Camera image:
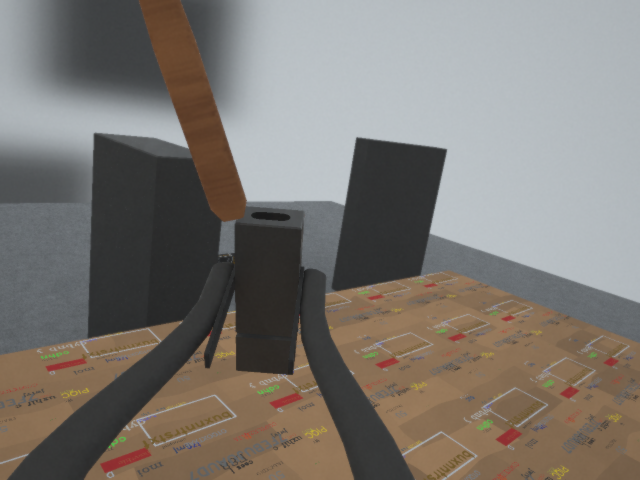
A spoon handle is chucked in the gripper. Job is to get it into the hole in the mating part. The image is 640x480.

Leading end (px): (233, 218)
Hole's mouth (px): (270, 216)
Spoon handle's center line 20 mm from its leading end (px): (208, 145)
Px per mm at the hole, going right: 3.7
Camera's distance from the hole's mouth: 13.1 cm
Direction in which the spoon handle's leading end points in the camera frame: [0.23, 0.88, 0.43]
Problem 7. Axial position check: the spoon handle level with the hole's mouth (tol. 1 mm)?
Yes
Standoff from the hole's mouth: 1.0 mm
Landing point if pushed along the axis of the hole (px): (233, 221)
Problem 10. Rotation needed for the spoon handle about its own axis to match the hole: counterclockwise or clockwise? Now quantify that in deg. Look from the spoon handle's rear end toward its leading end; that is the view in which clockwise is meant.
0°
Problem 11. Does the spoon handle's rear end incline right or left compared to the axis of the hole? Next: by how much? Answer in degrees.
17° left
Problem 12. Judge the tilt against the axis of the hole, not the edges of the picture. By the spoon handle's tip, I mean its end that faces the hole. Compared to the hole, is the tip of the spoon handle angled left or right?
Right.
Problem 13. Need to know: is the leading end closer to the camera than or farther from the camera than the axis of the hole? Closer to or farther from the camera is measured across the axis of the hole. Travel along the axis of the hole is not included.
Closer
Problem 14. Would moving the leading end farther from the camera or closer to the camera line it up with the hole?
Farther
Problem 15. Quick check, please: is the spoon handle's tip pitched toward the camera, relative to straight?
Yes
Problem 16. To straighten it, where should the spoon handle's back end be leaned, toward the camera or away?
It should be leaned toward the camera.
